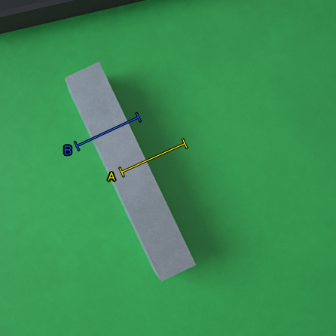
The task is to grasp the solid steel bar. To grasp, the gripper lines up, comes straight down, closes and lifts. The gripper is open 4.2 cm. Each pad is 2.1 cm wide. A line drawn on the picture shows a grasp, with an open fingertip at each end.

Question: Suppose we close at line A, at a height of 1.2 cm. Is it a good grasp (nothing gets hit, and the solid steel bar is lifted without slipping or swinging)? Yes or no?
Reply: No
